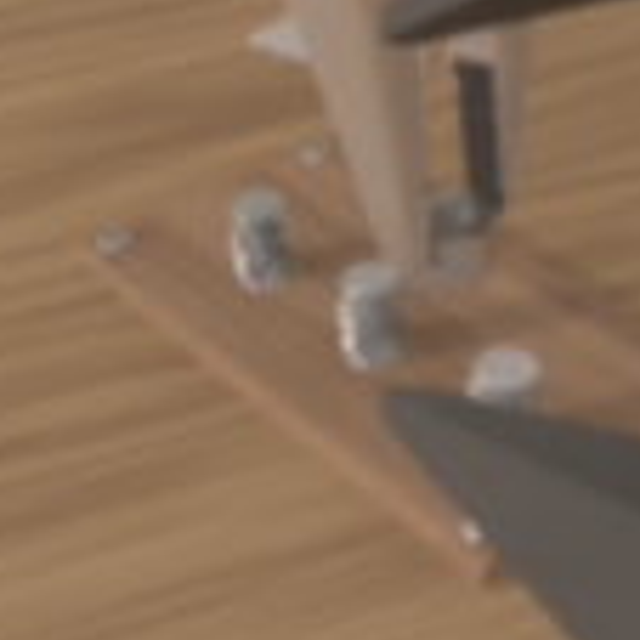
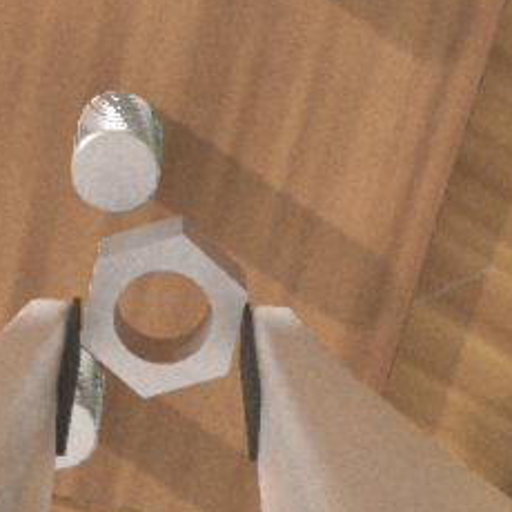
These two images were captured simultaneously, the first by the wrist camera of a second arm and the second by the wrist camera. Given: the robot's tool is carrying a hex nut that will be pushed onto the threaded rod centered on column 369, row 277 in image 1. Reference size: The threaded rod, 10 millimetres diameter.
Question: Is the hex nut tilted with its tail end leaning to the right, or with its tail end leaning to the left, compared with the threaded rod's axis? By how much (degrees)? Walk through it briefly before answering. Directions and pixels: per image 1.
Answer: Leading end at (447, 262)
10 mm back along its center line: (440, 209)
If it were straight, that would be at (445, 210)
The difference has a component of 4.2 px to the left
At about 6.24 px/mm, that's 4.2 / 6.24 = 0.7 mm
Its tail end leans asin(0.7 / 10) = 4° that way, so its leading end points to the right
Final answer: left, 4 degrees

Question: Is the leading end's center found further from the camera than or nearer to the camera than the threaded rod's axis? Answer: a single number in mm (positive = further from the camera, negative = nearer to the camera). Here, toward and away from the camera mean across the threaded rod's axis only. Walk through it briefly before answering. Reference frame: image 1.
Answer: Image 1: leading end at (447, 262), threaded rod at (369, 277)
Image 2: leading end at (163, 293), threaded rod at (115, 172)
Let g be the gap along the axis, d the offset away from image 1's camera, and s the offset to the right in image 1
s ≈ 12.9 mm
In image 1 it looks 1.5 mm out along the axis: 0.82 g + 0.57 d - 0.02 s = 1.5
In image 2 it looks 12.4 mm out along the axis: 0.32 g - 0.68 d + 0.67 s = 12.4
Solving: g = 4.5 mm, d = -3.4 mm
Final answer: -3.4
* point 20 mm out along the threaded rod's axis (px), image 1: (362, 174)
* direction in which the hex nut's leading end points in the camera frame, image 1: [0.11, 0.87, 0.49]
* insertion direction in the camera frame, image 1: [0.04, 0.84, 0.54]
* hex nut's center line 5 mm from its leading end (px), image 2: (163, 307)
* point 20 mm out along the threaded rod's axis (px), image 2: (107, 236)
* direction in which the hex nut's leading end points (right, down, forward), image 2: [-0.04, -0.35, 0.94]
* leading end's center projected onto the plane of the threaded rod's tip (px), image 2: (164, 277)
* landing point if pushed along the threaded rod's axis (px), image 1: (447, 285)
